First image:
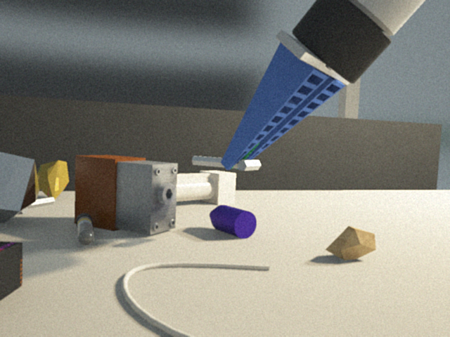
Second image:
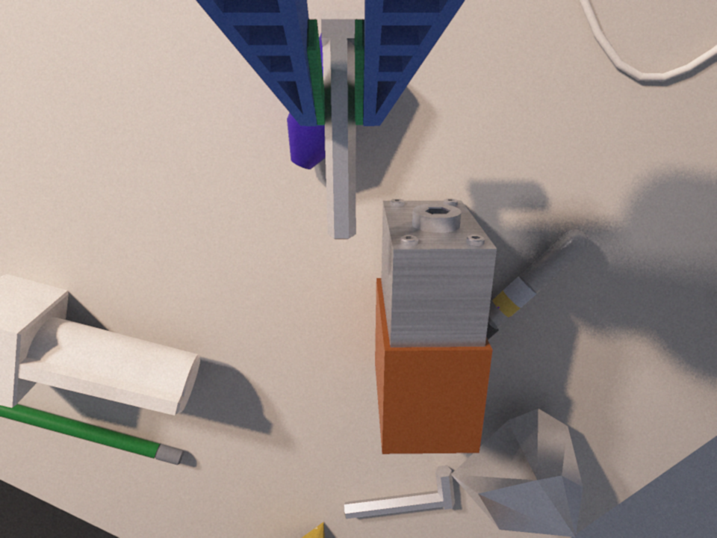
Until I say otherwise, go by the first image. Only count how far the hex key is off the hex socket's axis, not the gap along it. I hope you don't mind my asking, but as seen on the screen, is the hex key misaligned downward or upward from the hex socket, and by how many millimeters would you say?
Upward, 29.6 mm

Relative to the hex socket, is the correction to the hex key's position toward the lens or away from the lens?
Toward the lens
